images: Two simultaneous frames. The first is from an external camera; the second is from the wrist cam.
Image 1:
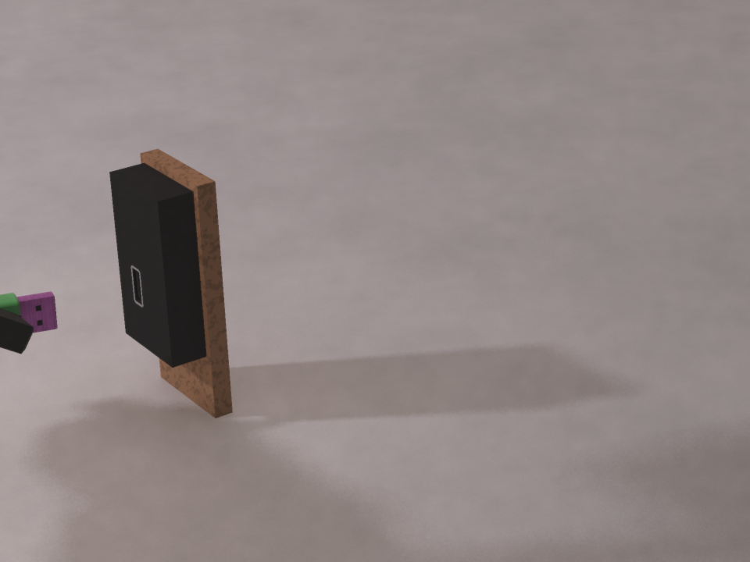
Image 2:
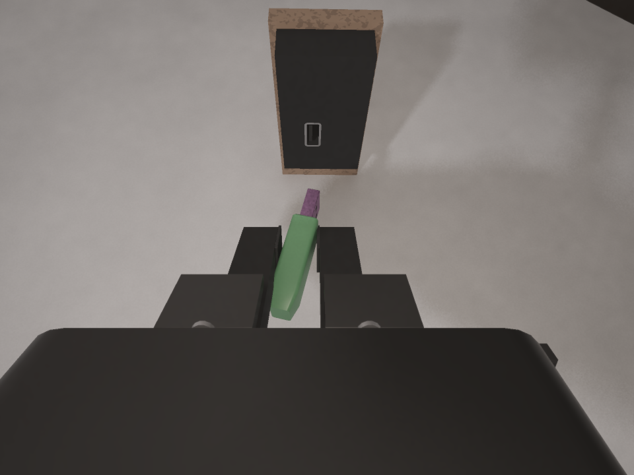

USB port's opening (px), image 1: x=137, y=286
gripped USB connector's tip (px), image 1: x=54, y=310
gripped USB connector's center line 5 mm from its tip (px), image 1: x=39, y=312
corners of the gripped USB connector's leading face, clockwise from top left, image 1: x=51, y=290, x=54, y=295, x=57, y=329, x=54, y=323
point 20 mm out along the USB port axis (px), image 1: x=84, y=302
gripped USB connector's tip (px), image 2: x=313, y=198
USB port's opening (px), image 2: x=312, y=135
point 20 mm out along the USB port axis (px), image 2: x=312, y=175
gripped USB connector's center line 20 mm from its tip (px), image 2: x=300, y=244
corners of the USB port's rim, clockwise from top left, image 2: x=306, y=124, x=319, y=124, x=318, y=145, x=306, y=145
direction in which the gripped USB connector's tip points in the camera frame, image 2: [0.23, -0.85, 0.47]
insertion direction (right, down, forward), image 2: [0.00, -0.89, 0.46]
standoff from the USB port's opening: 0.0310 m
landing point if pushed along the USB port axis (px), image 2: x=314, y=133
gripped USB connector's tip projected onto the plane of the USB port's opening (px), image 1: x=137, y=285
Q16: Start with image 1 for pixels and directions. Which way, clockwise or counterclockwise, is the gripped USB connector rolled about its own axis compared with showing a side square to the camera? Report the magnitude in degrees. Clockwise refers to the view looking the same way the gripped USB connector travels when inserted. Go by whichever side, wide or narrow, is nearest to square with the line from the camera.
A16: 24° clockwise
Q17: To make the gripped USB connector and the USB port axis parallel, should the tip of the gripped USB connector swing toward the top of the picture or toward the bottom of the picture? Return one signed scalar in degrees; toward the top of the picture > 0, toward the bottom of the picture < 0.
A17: 7
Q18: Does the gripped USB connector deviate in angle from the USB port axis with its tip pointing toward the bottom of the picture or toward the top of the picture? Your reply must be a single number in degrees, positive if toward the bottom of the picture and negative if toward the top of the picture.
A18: 7
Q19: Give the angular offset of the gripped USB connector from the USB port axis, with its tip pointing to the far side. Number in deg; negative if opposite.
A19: -11
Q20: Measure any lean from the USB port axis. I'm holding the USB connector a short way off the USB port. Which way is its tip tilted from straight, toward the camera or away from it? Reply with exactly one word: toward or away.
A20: toward
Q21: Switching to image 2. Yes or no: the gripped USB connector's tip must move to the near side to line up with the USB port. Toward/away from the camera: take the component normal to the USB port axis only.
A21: no
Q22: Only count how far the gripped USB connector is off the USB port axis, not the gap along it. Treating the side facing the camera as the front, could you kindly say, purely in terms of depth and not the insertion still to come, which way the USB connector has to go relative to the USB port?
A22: Toward the back
